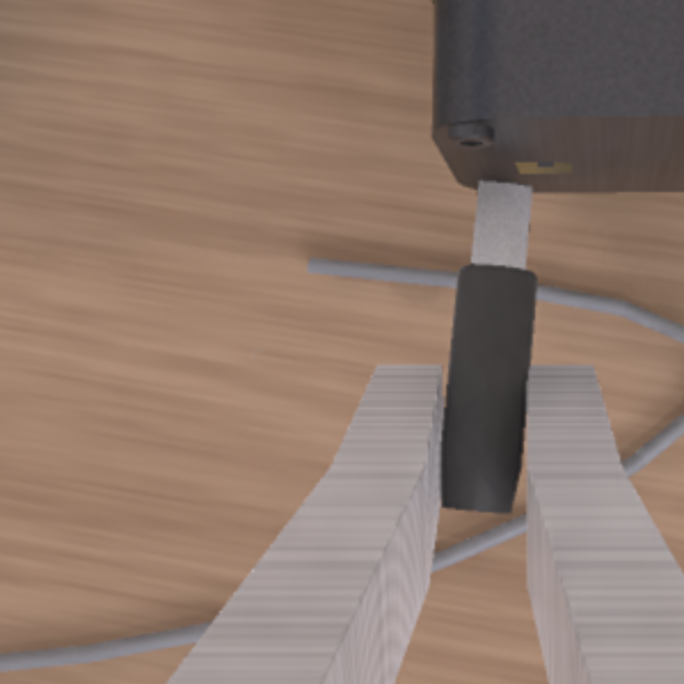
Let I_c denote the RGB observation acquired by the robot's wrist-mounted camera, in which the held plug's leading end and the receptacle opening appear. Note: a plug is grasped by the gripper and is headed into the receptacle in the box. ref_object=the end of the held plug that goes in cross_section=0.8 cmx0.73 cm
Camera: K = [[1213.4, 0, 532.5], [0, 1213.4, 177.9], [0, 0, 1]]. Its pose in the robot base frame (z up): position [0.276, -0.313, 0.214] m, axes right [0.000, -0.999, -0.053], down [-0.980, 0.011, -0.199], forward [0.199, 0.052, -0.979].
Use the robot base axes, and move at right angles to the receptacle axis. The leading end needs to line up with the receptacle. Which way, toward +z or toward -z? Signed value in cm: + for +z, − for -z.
-0.01
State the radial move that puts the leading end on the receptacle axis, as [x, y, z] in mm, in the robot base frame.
[0.0, -5.4, -0.1]
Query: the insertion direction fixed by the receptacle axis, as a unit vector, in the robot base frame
[1.00, 0.00, 0.00]
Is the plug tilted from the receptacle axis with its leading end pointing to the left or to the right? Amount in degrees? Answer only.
4.9° right
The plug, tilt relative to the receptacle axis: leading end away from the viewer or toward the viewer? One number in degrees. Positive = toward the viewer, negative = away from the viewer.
-1.9
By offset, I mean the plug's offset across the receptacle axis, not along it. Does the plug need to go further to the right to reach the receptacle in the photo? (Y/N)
Y
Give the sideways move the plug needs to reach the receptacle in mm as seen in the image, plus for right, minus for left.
+5.4 mm
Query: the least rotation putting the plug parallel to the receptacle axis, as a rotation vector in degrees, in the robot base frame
[0, -2, 5]
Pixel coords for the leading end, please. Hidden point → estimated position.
(506,187)
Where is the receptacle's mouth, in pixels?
(544,168)
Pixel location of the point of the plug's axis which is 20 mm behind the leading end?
(493,329)
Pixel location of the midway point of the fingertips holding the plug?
(485,419)
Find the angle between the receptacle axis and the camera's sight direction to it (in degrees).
78.0
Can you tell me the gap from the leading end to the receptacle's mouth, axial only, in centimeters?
0.28
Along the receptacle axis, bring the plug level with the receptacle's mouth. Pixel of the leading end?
(506,168)
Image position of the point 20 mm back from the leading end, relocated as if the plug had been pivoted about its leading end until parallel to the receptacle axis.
(505,330)
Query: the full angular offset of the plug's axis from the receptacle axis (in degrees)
5.2
